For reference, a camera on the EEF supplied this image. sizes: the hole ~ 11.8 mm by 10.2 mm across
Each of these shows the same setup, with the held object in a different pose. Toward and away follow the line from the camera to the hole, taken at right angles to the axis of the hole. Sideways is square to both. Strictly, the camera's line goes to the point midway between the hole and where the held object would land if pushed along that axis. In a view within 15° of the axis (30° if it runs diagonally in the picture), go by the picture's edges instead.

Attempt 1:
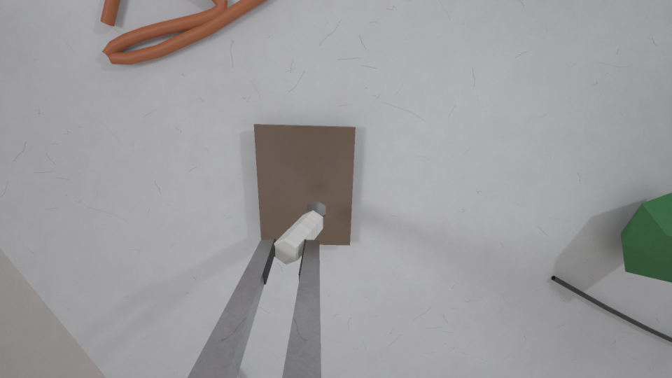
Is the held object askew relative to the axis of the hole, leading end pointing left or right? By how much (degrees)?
right, 15 deg

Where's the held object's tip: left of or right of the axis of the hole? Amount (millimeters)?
left, 0.7 mm

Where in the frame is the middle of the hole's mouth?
(316, 210)

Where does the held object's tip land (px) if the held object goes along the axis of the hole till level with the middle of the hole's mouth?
(316, 201)

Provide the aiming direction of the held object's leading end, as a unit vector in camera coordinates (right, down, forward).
[0.26, -0.27, 0.93]

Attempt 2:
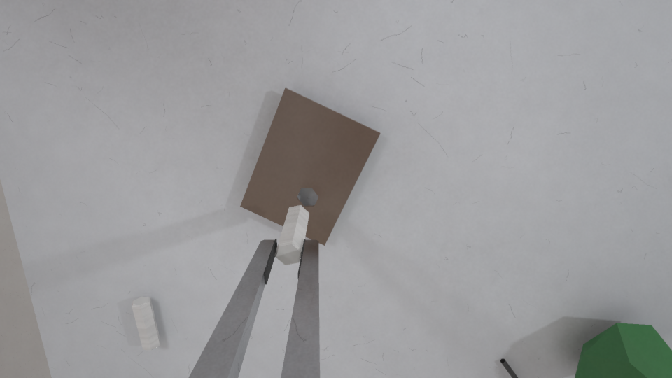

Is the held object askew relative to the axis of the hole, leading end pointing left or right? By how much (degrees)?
left, 8 deg

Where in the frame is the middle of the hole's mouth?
(307, 197)

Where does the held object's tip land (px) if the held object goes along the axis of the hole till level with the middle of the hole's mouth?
(305, 202)

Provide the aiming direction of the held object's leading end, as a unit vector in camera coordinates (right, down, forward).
[0.01, -0.38, 0.92]

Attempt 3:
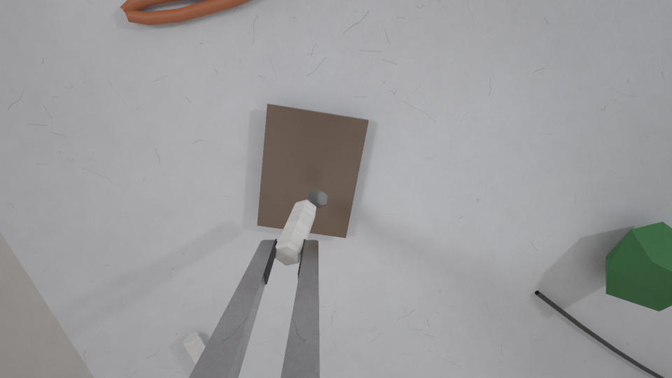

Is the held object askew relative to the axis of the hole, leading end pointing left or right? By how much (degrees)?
right, 6 deg

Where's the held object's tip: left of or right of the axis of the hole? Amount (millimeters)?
left, 5.1 mm

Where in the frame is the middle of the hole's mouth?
(317, 199)

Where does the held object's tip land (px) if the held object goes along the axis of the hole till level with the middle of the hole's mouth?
(309, 190)

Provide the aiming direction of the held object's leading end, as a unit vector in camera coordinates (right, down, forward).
[0.14, -0.49, 0.86]

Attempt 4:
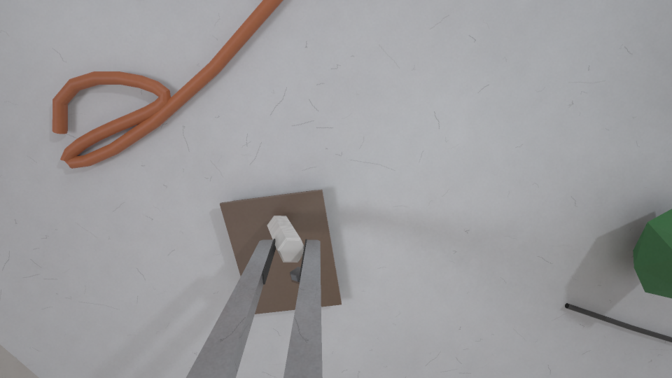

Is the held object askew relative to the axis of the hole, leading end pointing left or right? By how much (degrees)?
left, 15 deg

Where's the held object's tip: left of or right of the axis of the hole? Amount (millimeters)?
left, 16.1 mm

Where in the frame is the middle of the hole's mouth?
(300, 276)

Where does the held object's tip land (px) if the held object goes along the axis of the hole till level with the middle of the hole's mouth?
(280, 221)

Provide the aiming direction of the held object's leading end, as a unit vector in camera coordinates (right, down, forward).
[-0.30, -0.19, 0.93]

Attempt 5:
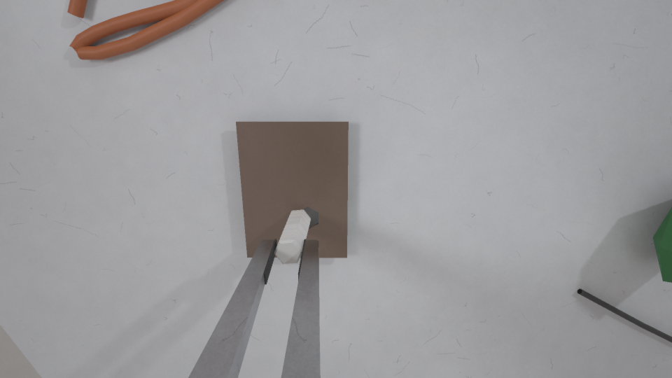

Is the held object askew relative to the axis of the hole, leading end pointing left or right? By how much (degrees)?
right, 1 deg

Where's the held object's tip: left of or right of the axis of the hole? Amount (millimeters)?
left, 3.9 mm

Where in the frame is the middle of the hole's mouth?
(307, 218)

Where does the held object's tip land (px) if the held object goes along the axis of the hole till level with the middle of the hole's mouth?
(299, 218)

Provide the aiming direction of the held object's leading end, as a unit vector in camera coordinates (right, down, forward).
[0.03, -0.30, 0.95]

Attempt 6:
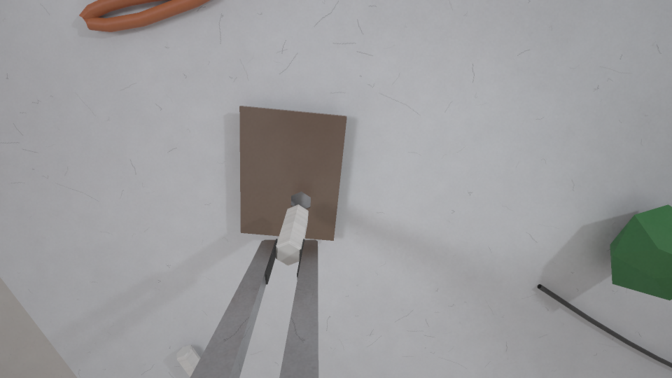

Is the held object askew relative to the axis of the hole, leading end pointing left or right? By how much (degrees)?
0 deg

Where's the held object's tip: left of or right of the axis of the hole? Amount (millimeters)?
0.0 mm

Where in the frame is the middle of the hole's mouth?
(300, 202)

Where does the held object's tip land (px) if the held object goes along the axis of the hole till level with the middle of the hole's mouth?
(300, 201)

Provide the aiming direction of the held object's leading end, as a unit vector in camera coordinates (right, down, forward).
[0.01, -0.38, 0.92]

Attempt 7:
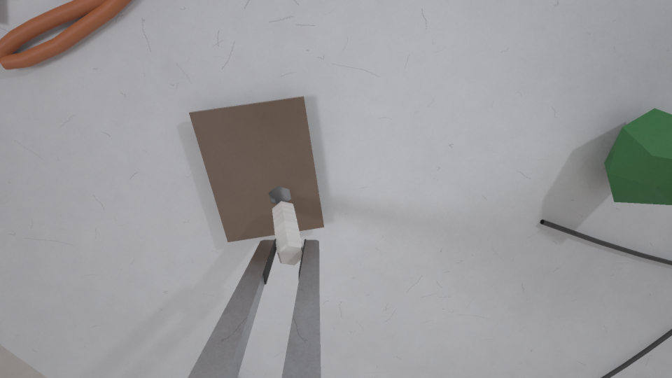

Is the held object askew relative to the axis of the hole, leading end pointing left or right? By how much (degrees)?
left, 7 deg

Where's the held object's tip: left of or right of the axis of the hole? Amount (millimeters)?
right, 2.3 mm

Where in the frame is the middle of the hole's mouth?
(280, 196)

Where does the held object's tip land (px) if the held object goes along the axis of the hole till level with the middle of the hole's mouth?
(284, 202)

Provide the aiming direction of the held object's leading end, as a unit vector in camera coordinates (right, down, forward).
[-0.21, -0.46, 0.86]

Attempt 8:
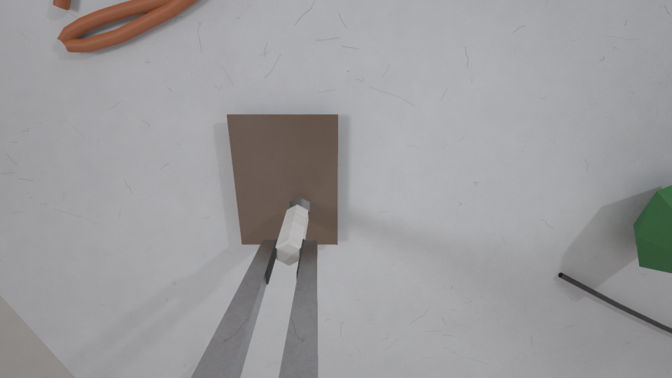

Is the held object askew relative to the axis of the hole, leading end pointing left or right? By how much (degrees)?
0 deg

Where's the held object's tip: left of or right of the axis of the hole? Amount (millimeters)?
0.0 mm

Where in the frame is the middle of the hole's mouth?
(299, 207)

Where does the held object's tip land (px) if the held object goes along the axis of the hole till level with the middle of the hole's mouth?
(299, 207)

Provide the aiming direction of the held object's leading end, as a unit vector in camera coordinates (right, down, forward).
[0.01, -0.38, 0.92]
